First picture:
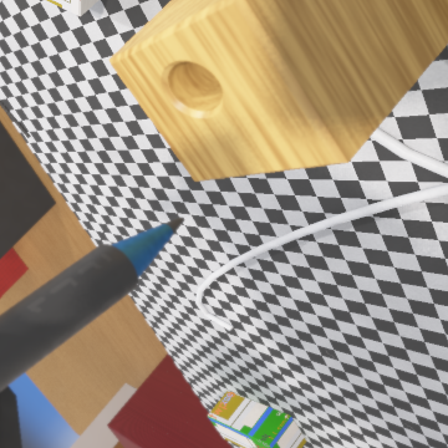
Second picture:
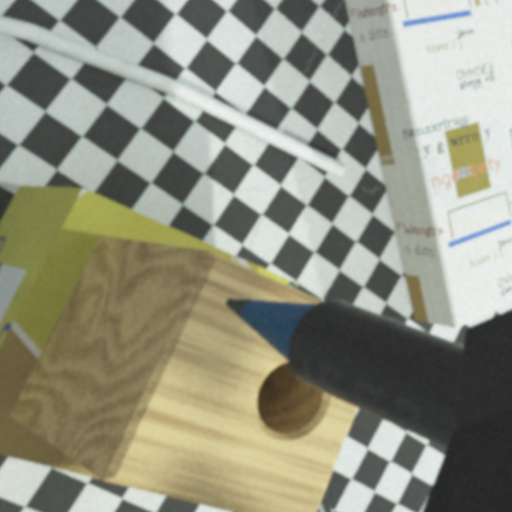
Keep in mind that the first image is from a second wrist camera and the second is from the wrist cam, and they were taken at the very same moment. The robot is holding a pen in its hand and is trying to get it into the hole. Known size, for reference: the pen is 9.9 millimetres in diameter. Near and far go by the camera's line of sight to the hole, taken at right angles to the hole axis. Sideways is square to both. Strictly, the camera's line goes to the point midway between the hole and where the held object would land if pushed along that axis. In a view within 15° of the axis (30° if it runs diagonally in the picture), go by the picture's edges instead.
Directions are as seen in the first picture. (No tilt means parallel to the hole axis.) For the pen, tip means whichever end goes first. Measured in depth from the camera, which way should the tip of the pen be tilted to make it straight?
Toward the camera
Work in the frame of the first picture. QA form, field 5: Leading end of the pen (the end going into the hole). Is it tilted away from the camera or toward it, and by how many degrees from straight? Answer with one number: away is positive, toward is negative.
9°
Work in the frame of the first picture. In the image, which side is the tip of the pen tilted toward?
Right
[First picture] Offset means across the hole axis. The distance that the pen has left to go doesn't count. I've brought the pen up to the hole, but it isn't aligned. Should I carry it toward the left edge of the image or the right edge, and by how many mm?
The left edge, 14.6 mm
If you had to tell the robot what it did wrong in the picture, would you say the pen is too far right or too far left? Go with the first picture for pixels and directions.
I'd say it's too far right.
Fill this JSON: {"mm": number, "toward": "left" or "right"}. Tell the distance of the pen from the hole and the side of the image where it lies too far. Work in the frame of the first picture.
{"mm": 14.6, "toward": "right"}
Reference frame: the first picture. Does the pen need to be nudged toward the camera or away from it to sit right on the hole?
Toward it
